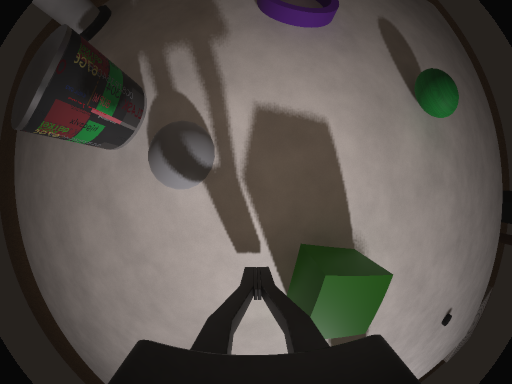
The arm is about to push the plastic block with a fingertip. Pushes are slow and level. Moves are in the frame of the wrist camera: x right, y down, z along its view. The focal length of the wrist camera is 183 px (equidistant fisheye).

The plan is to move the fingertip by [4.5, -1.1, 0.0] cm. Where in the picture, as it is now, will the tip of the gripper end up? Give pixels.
[312, 257]

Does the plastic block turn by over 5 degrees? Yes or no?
Yes

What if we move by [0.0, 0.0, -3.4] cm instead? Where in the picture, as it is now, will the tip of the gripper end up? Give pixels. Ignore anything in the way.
[257, 293]

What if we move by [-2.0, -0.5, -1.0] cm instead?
[229, 271]
